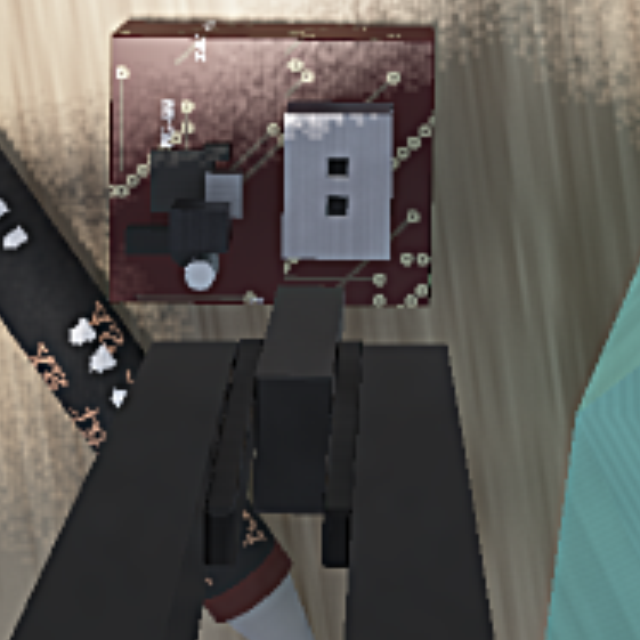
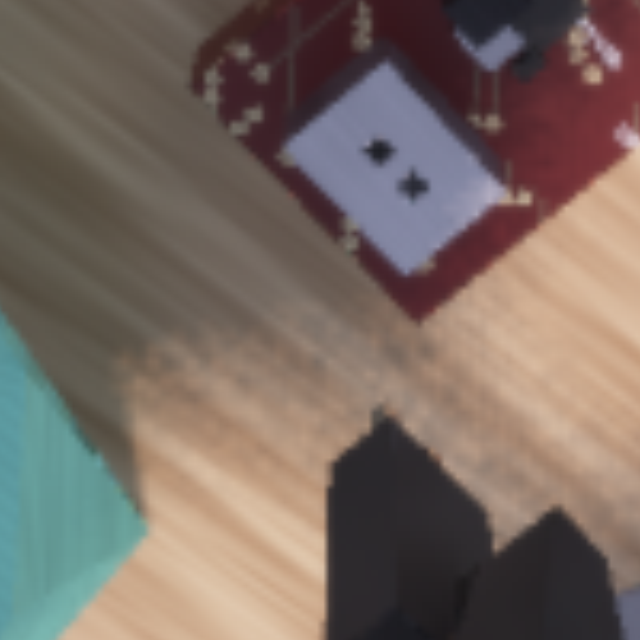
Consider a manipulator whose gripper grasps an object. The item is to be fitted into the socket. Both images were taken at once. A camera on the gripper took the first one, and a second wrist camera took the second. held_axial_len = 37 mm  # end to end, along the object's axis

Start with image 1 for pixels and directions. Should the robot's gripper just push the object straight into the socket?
Yes. It's lined up and straight, so slide it straight in.
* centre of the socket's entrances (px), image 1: [337, 187]
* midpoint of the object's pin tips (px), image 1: [314, 318]
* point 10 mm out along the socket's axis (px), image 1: [334, 204]
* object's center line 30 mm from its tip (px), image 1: [297, 418]
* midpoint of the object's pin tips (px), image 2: [407, 434]
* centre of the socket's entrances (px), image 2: [395, 170]
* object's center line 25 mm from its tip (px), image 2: [414, 597]
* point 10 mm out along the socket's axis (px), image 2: [397, 204]
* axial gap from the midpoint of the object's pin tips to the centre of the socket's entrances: 61.2 mm
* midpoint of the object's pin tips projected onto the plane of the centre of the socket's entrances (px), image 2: [396, 169]
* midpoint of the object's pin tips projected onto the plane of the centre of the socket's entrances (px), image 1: [336, 187]
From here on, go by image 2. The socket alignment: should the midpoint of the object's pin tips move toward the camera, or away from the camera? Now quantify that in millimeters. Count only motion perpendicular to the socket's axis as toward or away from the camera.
0.0 mm
